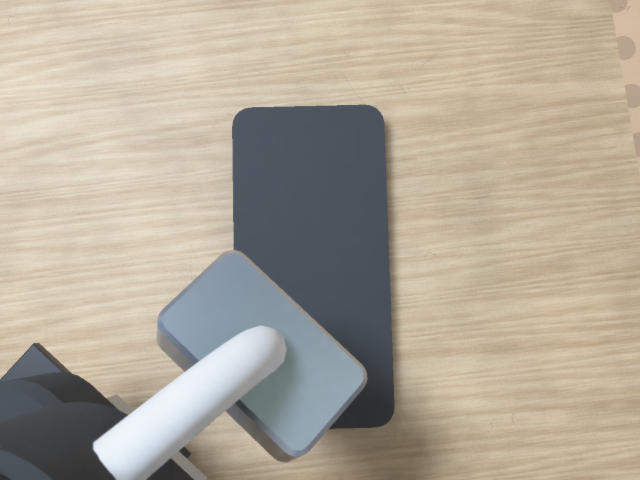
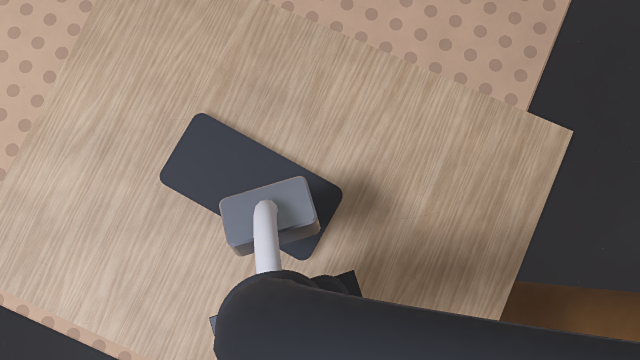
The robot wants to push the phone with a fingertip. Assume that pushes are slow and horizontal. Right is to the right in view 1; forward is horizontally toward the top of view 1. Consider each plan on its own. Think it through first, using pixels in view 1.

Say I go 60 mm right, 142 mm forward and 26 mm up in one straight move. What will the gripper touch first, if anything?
Path of the gripper's tip: [159, 444] to [303, 94]
Height above the table: 4 mm to 30 mm
Nothing is in the way.
Answer: Nothing

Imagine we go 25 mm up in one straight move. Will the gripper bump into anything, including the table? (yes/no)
Path of the gripper's tip: [159, 444] to [145, 454]
Height above the table: 4 mm to 29 mm
Nothing is in the way.
Answer: no

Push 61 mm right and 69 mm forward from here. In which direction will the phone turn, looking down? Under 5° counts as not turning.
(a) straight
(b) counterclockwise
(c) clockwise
Center of mass: [311, 264]
Path: [159, 444] to [305, 279]
Looking along the push, its line passes 2 mm right of the center of mass.
The fingertip meets that side 47° from head-on, so it slides along it, and the force ends up right of the center of mass.
That turns it counterclockwise.
Answer: b

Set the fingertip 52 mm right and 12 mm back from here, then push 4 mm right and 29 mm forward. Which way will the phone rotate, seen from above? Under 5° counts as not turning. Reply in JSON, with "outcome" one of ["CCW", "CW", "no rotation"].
Center of mass: [311, 264]
Path: [283, 472] to [293, 401]
The line of the push goes through the center of mass.
That leaves almost no lever to turn it.
Answer: {"outcome": "no rotation"}

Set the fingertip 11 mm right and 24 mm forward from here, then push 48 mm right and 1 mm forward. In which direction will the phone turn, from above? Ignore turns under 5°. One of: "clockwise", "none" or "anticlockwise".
Center of mass: [311, 264]
Path: [186, 386] to [300, 383]
Looking along the push, its line passes 50 mm right of the center of mass.
Pushing on the right turns it counterclockwise.
Answer: anticlockwise

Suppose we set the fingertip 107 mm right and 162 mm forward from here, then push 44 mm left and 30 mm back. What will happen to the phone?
Center of mass: [311, 264]
Path: [410, 68] to [310, 134]
Looking along the push, its line passes 48 mm right of the center of mass.
Pushing on the right turns it counterclockwise.
Answer: It slides, and turns counterclockwise by about 15° (seen from above).
